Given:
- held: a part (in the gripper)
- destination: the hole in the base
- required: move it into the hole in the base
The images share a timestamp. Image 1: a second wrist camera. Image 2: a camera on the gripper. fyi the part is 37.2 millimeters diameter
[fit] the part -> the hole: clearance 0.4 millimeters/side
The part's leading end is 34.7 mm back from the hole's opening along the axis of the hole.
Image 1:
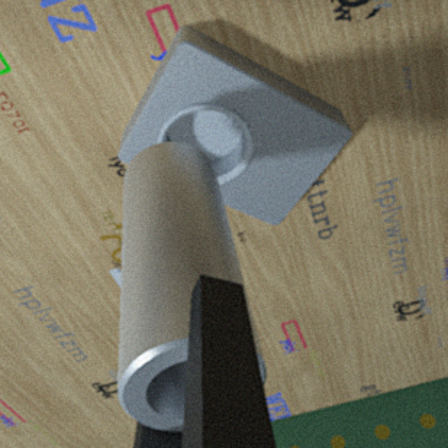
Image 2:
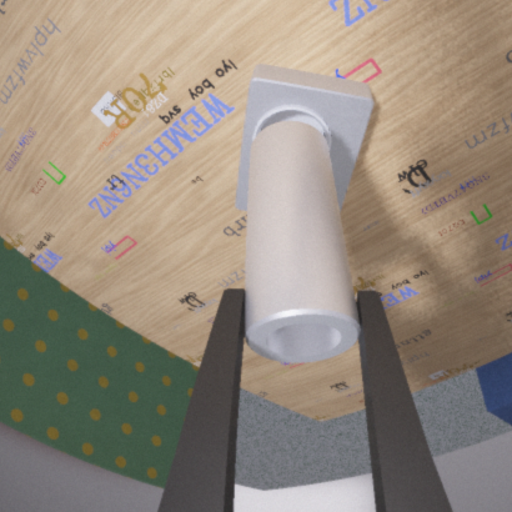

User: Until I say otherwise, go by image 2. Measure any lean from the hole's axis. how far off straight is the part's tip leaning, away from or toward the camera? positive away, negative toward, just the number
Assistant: -4°
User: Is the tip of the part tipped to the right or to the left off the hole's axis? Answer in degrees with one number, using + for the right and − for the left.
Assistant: -5
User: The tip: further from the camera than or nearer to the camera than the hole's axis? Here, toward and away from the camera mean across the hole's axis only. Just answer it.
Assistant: Nearer
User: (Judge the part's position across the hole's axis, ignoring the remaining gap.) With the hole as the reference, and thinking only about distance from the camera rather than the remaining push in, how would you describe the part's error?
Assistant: Closer to the camera than the target
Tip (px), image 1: [171, 182]
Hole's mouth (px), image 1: [206, 148]
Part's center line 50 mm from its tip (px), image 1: [180, 265]
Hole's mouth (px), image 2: [292, 142]
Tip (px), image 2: [289, 153]
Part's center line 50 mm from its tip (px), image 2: [294, 233]
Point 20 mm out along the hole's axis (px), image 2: [290, 163]
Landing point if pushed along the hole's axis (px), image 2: [292, 117]
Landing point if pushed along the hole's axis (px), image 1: [173, 138]
